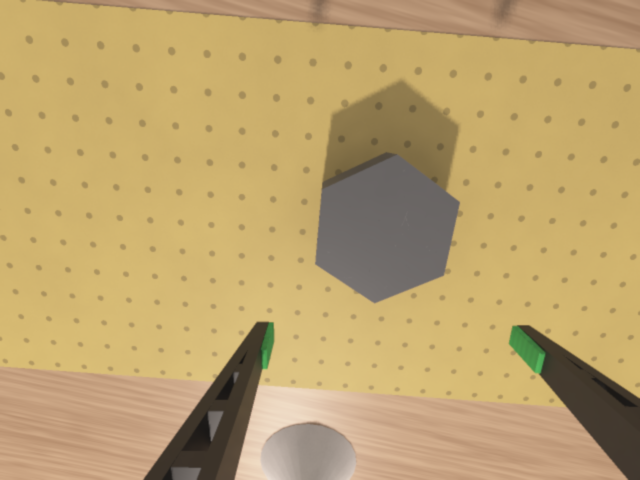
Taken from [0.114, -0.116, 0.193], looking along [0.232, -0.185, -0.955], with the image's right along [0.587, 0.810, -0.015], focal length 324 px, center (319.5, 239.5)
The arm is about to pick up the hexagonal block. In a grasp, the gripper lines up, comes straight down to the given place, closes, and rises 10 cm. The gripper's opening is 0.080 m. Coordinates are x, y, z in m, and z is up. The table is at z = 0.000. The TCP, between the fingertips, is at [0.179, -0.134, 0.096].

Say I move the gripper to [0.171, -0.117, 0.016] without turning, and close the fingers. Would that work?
Yes

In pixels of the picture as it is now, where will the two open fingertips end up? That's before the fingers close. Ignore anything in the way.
[310, 226] and [452, 227]

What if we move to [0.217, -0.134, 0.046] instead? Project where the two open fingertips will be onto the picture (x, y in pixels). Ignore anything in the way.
[335, 329] and [490, 331]

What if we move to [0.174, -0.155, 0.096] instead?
[218, 351] and [447, 354]

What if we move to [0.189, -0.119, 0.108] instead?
[327, 353] and [590, 357]
